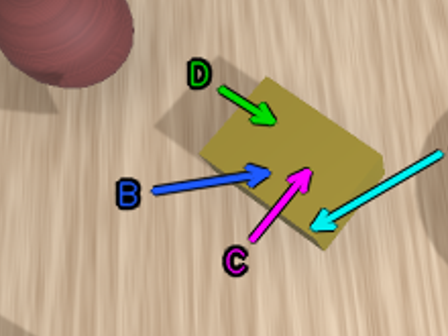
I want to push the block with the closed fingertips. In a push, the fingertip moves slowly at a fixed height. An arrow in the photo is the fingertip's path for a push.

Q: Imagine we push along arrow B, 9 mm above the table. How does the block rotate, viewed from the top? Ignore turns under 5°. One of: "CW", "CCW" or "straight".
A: CW
